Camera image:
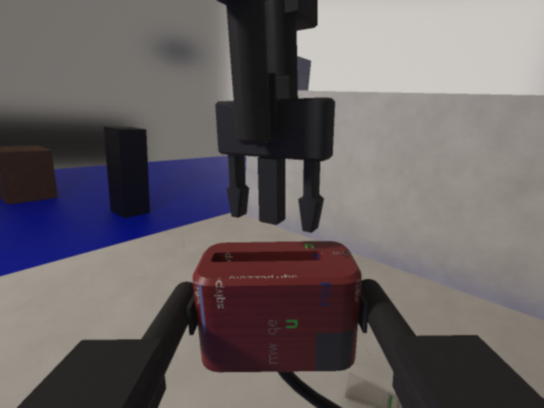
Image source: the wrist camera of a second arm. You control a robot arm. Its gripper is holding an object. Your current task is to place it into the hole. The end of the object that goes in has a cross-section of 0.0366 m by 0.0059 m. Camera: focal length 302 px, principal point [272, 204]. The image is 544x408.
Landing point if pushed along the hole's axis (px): [272, 248]
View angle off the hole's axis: 63°
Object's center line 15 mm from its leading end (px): [271, 179]
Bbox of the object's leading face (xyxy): [230, 212, 319, 233]
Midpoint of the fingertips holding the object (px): [270, 139]

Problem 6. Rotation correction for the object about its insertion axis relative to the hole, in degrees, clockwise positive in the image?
-31
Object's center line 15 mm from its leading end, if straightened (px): [271, 179]
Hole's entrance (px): [267, 256]
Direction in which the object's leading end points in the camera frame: [0.01, 0.96, 0.29]

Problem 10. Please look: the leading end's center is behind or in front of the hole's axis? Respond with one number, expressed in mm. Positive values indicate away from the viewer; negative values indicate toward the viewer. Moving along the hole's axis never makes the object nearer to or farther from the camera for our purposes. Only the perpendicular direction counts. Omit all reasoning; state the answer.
+6

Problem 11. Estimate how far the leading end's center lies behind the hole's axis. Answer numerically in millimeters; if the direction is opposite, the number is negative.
+6
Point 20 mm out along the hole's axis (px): [265, 200]

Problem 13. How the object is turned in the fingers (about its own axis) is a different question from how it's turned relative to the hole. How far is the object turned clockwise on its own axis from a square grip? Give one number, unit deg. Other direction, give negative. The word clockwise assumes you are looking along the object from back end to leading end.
+6
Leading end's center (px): [272, 221]
